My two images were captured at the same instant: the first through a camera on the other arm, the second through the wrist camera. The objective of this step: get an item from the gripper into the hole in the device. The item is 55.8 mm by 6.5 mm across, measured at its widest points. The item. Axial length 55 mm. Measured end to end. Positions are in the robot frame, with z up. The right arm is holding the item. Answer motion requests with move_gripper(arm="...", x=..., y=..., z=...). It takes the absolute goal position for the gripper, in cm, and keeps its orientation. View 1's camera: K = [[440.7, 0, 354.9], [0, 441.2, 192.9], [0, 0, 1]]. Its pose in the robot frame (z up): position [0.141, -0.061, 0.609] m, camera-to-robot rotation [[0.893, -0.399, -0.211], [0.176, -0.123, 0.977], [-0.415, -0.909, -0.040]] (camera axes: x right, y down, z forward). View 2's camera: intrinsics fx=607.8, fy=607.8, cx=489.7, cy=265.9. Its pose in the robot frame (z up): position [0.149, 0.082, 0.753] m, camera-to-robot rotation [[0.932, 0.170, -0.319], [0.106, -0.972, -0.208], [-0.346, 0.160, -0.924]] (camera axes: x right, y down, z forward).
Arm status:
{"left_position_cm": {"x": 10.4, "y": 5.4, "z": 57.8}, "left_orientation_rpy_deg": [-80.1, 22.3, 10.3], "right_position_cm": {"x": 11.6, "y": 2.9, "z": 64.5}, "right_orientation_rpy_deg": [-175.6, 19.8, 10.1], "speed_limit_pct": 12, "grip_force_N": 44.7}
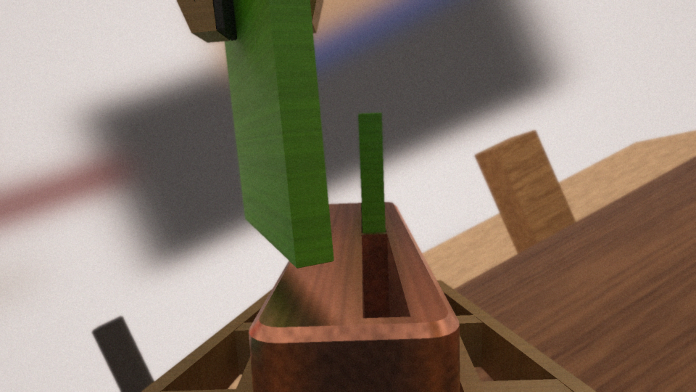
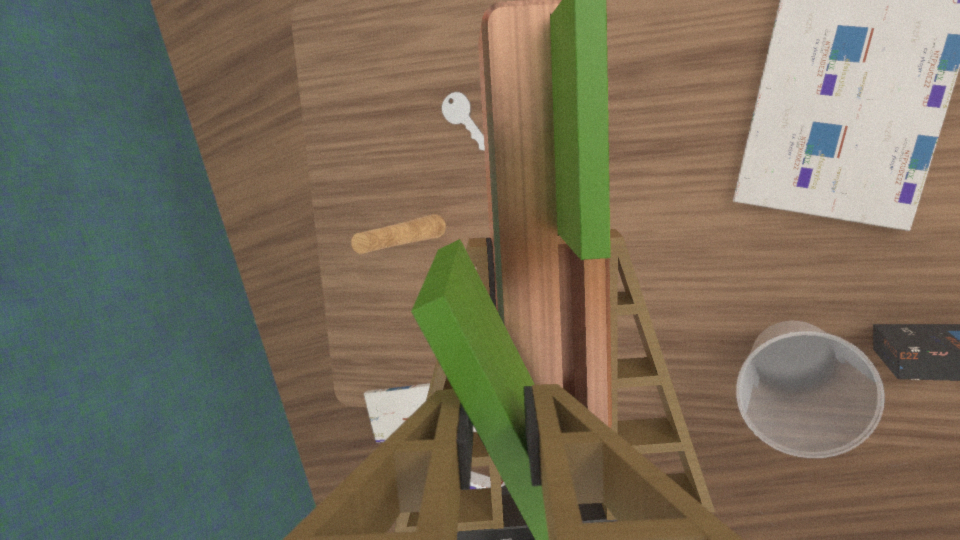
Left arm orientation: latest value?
[-80.1, 22.3, 10.3]
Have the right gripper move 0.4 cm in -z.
move_gripper(arm="right", x=11.6, y=2.9, z=64.1)
